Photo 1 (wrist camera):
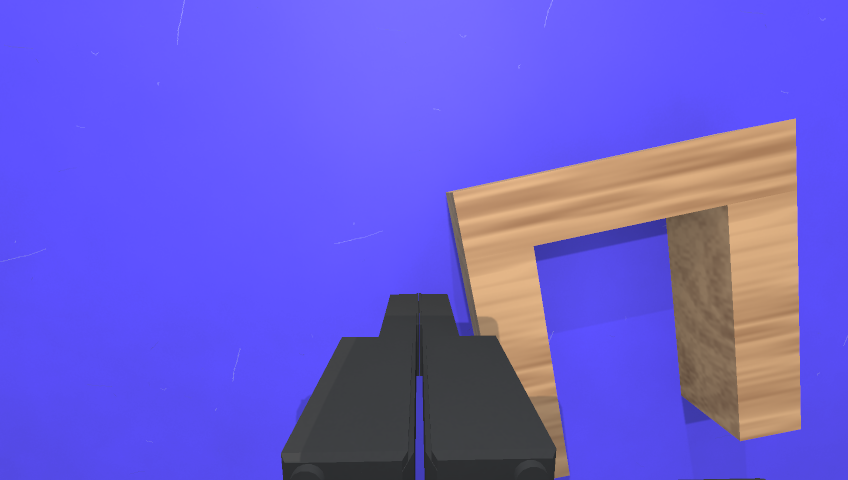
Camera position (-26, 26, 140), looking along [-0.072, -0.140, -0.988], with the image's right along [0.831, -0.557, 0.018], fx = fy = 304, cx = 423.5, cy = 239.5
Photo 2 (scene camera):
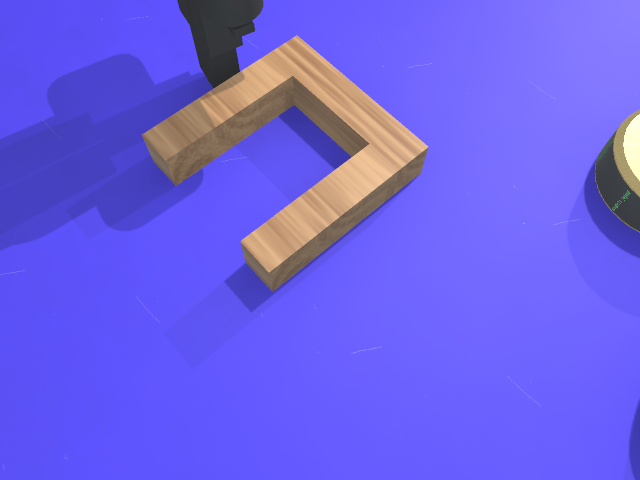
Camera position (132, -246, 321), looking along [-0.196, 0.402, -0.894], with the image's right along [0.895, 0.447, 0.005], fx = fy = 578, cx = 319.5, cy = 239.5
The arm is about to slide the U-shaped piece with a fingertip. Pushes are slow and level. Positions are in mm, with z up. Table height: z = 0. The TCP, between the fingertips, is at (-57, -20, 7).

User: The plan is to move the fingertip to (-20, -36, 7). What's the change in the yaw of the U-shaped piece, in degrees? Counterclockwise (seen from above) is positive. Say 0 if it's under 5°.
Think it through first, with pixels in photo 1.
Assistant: The push goes from (419, 313) to (505, 296).
In photo 1, it goes mostly right.
The center of mass is at (613, 281). Projected to the push's height, it's at (602, 276).
The push's line passes through the center of mass.
Pushing right, through the center of mass, slides it with almost no turn.
Answer: 0

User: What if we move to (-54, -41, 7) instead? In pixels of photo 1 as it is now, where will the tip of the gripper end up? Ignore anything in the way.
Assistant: (449, 344)

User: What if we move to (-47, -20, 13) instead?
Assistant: (437, 307)
